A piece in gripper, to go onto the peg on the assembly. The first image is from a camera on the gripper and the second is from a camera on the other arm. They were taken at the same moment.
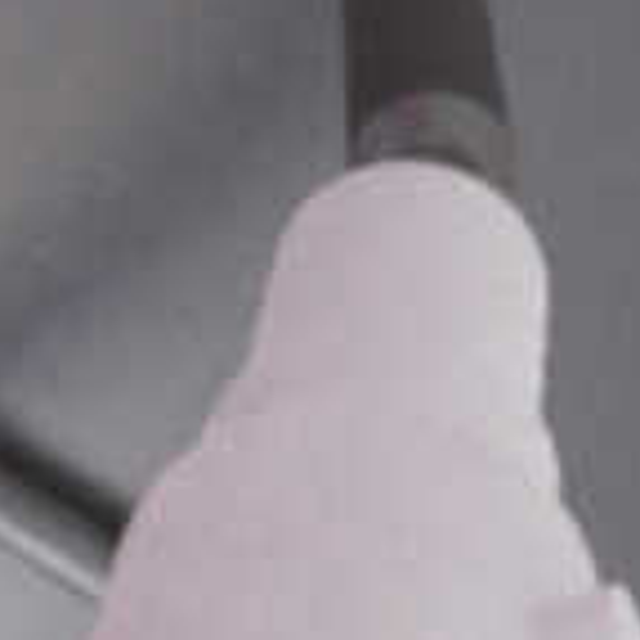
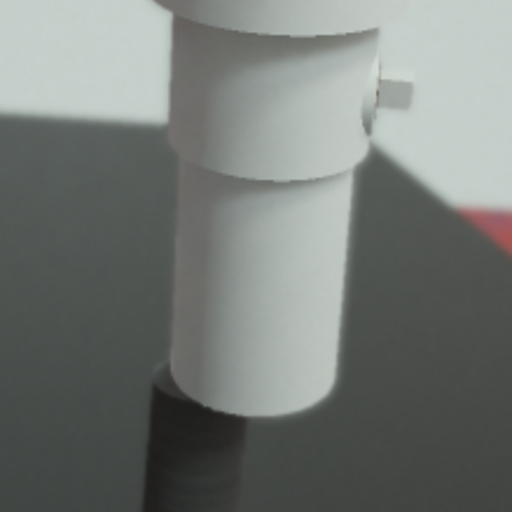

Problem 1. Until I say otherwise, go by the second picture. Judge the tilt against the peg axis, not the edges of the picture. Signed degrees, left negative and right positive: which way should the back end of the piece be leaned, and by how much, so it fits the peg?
+2°
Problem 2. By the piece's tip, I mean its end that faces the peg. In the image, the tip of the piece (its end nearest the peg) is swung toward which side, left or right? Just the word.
right
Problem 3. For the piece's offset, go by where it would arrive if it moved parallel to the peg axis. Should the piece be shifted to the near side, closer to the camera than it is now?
No
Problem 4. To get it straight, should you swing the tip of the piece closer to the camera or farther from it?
closer
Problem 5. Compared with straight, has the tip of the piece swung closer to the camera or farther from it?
farther
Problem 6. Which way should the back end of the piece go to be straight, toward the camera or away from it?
Away from the camera, by 6°.
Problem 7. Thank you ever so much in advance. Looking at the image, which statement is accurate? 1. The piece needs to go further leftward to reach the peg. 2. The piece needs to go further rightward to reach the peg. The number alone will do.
1
